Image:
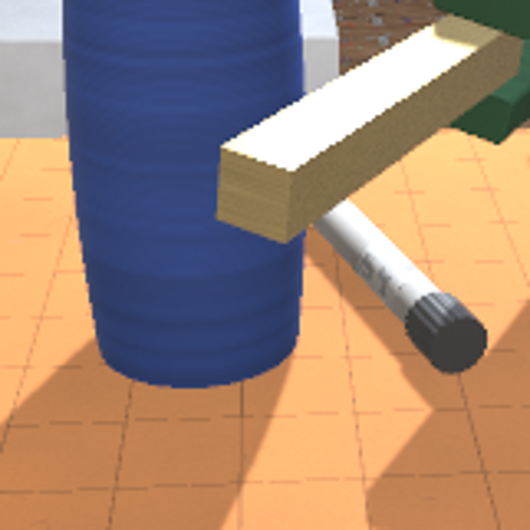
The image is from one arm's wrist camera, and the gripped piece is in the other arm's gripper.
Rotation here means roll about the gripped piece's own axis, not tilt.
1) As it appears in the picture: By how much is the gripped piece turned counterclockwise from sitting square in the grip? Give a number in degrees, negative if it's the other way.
5
